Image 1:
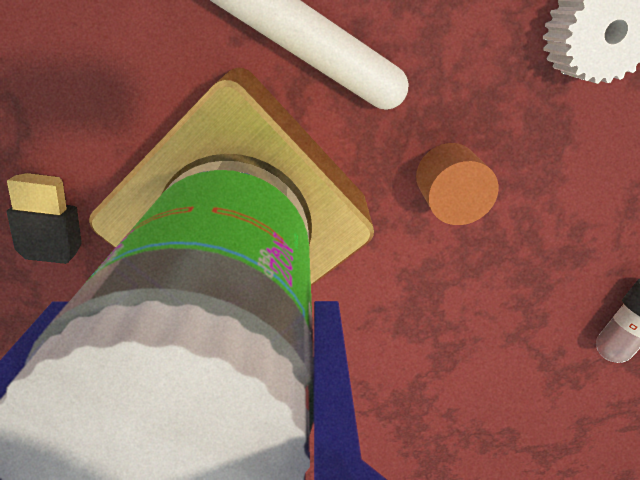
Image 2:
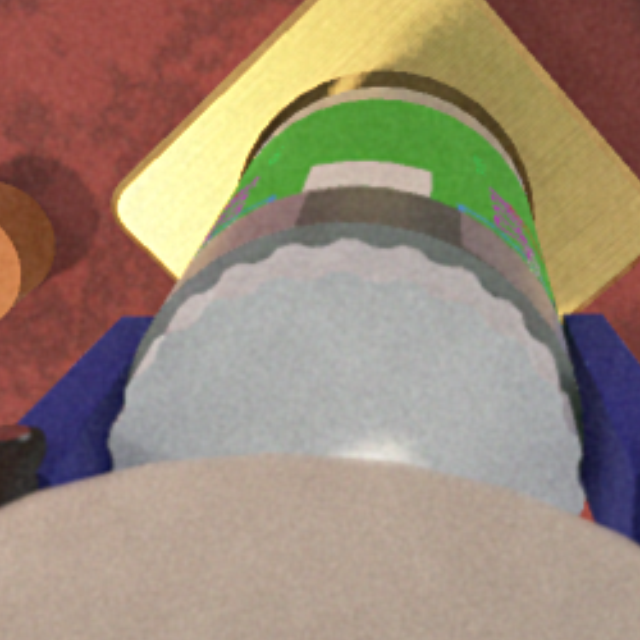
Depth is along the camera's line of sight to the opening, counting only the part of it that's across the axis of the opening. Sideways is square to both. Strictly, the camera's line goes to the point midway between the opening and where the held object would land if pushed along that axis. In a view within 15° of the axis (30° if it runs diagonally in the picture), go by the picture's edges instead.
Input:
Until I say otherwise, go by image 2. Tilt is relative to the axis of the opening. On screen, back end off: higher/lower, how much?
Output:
Lower, 4°

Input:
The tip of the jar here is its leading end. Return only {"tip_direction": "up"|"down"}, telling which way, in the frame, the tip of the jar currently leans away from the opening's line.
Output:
{"tip_direction": "up"}
